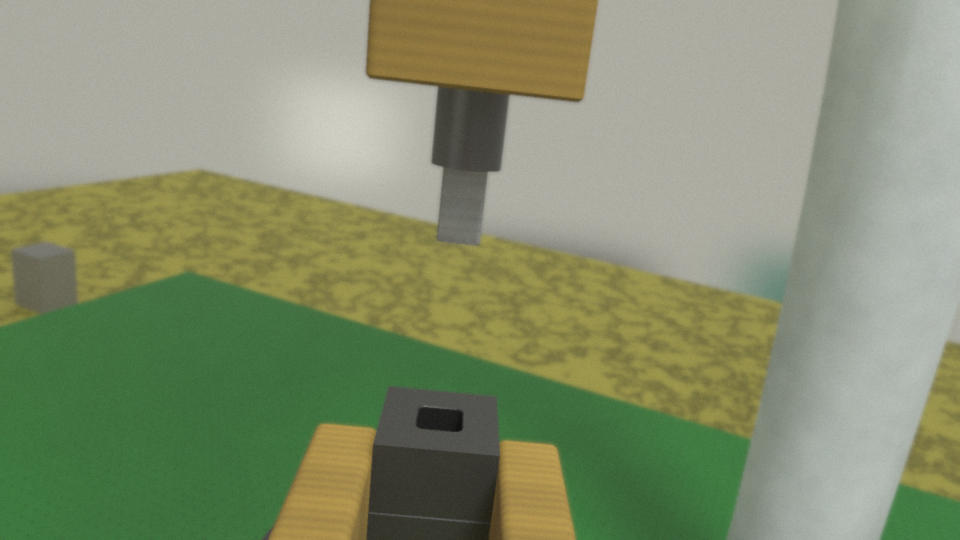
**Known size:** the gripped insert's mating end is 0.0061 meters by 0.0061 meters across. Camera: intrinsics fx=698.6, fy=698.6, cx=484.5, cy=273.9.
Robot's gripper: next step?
It's lined up and straight, so guide it straight in.
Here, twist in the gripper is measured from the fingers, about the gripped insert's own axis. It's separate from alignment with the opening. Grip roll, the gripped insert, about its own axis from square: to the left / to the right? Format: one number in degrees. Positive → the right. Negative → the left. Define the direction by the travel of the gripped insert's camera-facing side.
0
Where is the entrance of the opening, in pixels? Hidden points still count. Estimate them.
(440, 418)
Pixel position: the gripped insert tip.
(458, 238)
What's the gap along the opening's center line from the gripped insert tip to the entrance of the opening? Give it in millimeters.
29 mm
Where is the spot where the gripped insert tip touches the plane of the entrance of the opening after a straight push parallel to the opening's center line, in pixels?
(440, 418)
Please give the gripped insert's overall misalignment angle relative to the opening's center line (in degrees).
0
